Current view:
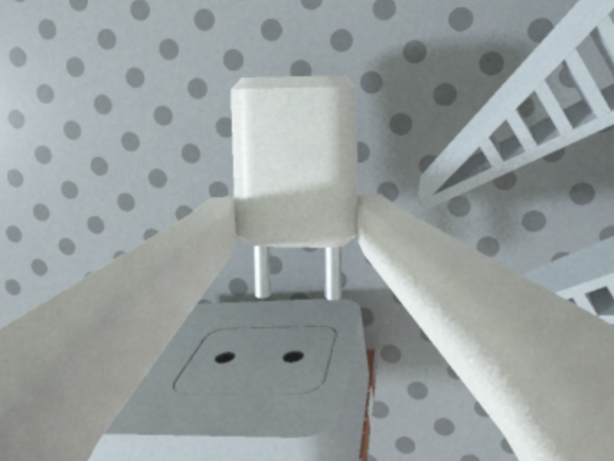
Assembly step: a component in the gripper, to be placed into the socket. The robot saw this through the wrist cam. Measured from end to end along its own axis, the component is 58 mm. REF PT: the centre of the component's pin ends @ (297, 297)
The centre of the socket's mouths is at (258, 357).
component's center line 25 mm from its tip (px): (296, 205)
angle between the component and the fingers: 90°
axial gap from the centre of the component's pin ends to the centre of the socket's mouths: 13.8 mm
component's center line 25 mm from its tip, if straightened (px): (284, 207)
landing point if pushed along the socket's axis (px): (305, 344)
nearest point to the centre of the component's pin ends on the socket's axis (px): (250, 309)
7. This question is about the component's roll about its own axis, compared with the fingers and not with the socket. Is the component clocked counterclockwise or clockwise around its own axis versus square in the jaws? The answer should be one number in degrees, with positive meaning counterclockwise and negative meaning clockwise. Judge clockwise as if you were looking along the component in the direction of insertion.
-8
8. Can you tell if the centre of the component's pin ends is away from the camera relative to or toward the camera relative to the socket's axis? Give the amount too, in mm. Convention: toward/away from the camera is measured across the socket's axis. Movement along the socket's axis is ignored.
1.9 mm away
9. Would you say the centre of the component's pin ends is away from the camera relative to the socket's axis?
yes
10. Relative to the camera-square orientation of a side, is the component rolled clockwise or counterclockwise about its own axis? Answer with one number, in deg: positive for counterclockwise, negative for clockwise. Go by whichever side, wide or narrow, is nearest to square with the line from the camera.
-8
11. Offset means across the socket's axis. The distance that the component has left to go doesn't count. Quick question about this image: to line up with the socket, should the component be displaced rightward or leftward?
It should be displaced leftward.
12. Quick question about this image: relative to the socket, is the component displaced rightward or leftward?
It's displaced rightward.
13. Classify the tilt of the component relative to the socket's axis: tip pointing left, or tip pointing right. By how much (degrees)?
8° left
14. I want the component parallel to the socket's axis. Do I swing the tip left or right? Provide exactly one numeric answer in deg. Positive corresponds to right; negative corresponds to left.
+8
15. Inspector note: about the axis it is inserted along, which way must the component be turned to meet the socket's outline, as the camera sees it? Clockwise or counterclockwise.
clockwise
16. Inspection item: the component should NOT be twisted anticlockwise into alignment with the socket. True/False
True
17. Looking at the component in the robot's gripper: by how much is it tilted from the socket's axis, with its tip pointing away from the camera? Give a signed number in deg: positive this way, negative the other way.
-3
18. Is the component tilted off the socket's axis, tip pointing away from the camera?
no
